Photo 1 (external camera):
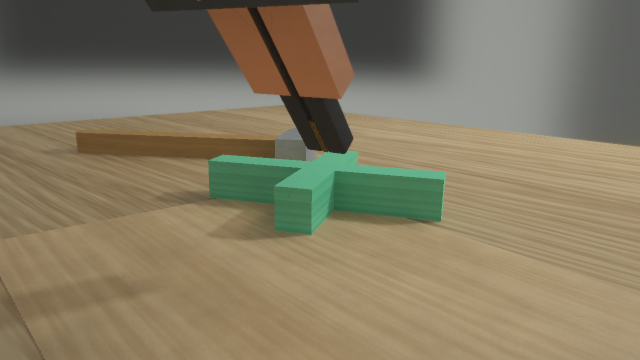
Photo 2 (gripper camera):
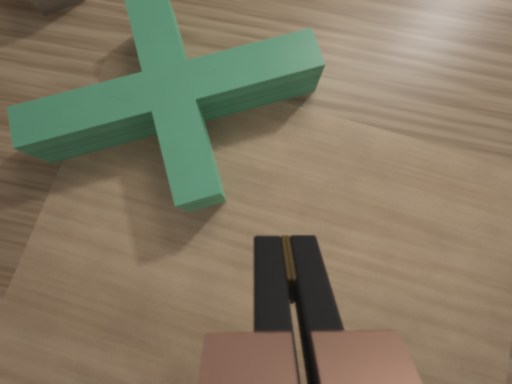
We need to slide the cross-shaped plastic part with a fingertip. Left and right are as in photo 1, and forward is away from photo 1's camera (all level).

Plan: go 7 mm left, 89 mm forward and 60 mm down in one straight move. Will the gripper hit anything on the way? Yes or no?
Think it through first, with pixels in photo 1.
Path of the gripper's tip: (330, 143) to (315, 208)
Height above the table: 59 mm to 0 mm
After 52 mm, a finger hits the cross-shaped plastic part at (315, 187).
Answer: Yes
